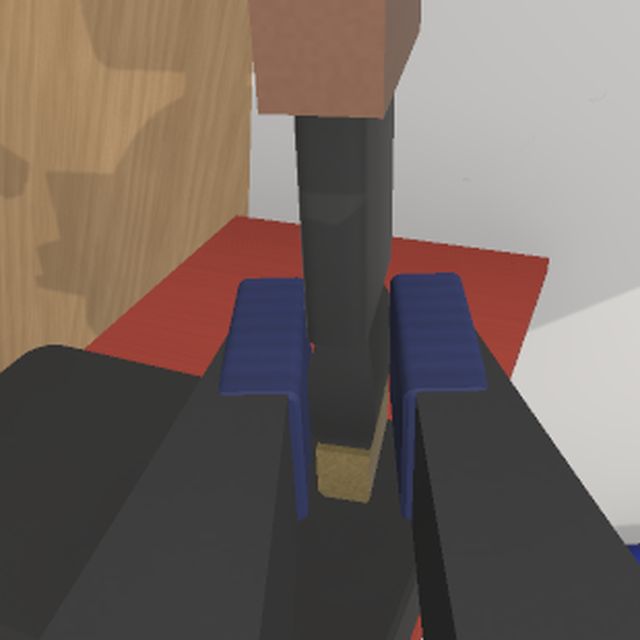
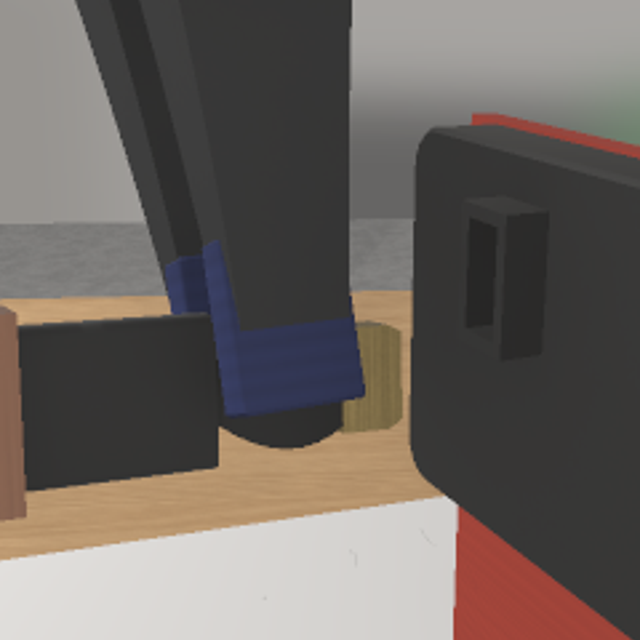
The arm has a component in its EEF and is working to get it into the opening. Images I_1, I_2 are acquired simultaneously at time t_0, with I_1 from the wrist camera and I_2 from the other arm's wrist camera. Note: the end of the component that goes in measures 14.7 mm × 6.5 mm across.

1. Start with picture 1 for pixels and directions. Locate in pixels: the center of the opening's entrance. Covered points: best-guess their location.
[163, 534]
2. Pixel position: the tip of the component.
[354, 464]
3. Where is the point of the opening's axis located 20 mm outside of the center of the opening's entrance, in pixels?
[136, 411]
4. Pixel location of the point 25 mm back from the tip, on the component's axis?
[352, 310]
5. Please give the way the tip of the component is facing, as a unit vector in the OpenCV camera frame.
[0.06, 0.81, 0.59]
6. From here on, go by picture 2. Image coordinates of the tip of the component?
[393, 372]
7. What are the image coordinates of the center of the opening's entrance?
[480, 279]
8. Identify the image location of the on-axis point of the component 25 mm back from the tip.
[226, 388]
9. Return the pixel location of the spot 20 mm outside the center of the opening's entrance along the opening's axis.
[338, 297]
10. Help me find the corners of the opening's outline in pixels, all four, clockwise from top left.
[469, 216], [497, 227], [492, 343], [465, 328]
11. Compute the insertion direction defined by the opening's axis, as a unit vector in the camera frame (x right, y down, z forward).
[0.88, -0.11, 0.45]
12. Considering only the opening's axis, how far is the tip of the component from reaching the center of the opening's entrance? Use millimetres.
2.3 mm
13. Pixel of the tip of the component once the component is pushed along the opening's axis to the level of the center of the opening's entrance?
[406, 370]
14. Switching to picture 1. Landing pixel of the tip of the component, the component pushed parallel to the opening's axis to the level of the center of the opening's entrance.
[354, 476]
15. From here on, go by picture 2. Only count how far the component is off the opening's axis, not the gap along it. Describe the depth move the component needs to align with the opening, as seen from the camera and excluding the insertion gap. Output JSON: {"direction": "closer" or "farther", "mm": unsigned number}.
{"direction": "closer", "mm": 24.1}
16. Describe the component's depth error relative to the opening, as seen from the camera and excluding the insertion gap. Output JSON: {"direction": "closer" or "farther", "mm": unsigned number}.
{"direction": "farther", "mm": 24.1}
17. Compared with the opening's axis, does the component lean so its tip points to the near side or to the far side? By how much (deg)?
0 deg
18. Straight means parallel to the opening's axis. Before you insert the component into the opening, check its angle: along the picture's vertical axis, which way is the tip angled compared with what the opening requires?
Down
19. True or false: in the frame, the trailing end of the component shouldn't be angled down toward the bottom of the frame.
False
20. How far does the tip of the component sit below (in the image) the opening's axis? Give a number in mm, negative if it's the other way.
10.8
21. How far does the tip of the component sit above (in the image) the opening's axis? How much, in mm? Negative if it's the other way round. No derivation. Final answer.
-10.8
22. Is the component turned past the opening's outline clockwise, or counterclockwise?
counterclockwise
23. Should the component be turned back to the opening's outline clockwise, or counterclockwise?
clockwise
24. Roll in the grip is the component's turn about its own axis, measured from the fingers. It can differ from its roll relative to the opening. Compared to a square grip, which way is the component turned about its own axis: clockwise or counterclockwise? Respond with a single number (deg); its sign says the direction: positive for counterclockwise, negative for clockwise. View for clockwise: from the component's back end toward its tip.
-12
